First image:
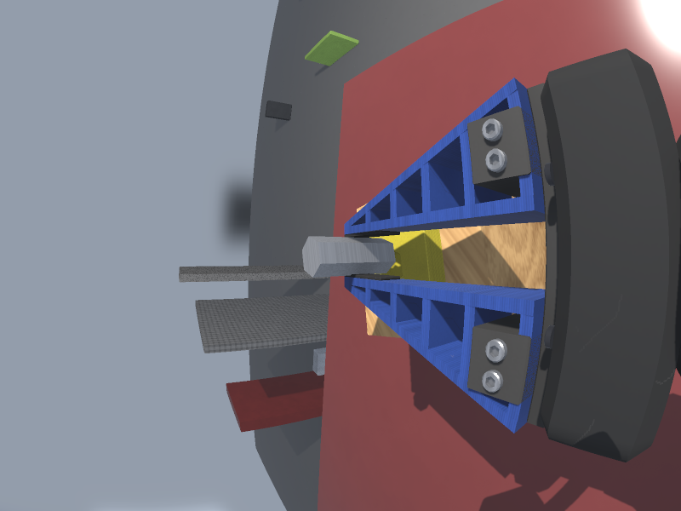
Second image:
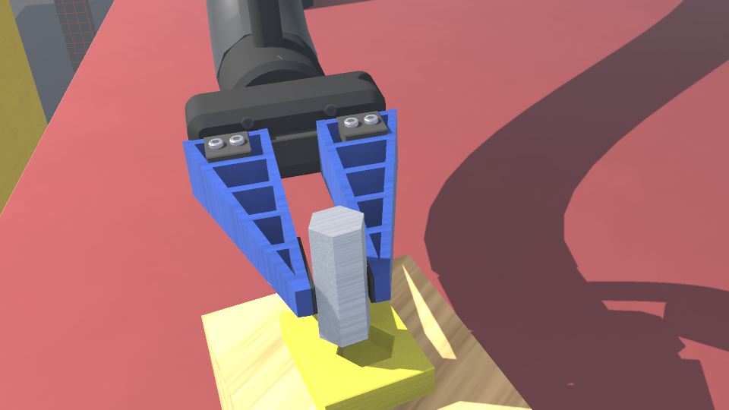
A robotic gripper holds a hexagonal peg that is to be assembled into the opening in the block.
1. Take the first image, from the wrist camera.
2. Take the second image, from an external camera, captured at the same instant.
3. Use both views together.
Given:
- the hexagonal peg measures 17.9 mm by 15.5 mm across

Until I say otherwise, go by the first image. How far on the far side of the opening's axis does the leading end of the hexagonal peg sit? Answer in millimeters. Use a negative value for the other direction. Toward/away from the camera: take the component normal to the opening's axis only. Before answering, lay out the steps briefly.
The first image: tip at (384,255), opening at (390,267)
The second image: tip at (345,329), opening at (365,344)
Let g be the gap along the axis, d the offset away from the first image's camera, and s the offset downward in the first image
s ≈ -5.9 mm
In the first image it looks 2.9 mm out along the axis: 0.78 g + 0.63 d + 0.02 s = 2.9
In the second image it looks 5.2 mm out along the axis: 0.72 g - 0.68 d + 0.15 s = 5.2
Solving: g = 6.0 mm, d = -2.6 mm
=> -2.6
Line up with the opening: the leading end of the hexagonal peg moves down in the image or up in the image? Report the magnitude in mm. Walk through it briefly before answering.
Tip at (384,255), opening at (390,267)
Gap along the axis ≈ 6.0 mm
Pushed straight in, it lands at (393,255)
Its miss has a component of 11.5 px up in the image
Scale that way ≈ 1.94 px/mm
Offset = 11.5 / 1.94 = 5.9 mm
=> down, 5.9 mm
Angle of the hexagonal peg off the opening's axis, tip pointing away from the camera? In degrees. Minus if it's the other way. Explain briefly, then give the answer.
If it were straight, the hexagonal peg would be seen about 52° from end-on
It's seen about 49° from end-on
Its back end leans 52 - 49 = 3° toward the camera, so its tip points away from the camera
=> 3
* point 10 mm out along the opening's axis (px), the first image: (374,267)
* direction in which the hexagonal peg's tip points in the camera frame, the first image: [0.84, -0.01, 0.54]
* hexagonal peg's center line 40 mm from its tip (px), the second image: (336,223)
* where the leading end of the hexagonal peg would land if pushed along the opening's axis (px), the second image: (346,342)
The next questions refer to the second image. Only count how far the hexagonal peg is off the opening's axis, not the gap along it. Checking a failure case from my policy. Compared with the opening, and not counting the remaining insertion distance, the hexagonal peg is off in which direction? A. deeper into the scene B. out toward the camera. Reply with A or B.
A
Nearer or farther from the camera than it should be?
farther
